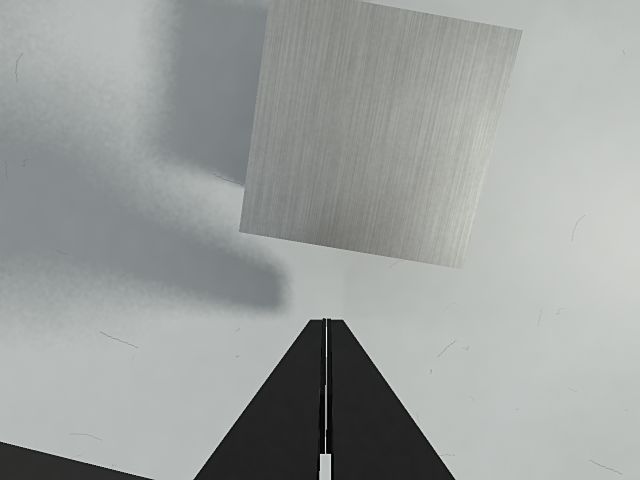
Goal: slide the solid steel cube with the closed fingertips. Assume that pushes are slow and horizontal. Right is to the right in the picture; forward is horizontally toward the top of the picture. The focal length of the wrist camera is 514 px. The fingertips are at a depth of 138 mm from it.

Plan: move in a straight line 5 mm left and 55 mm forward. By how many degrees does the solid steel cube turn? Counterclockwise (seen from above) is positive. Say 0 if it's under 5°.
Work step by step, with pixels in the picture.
The push goes from (326, 341) to (305, 133).
In the picture, it goes mostly up.
The center of mass is at (365, 131).
The push's line passes left of the center of mass.
Pushing up, left of the center of mass, turns it clockwise.
Answer: -21
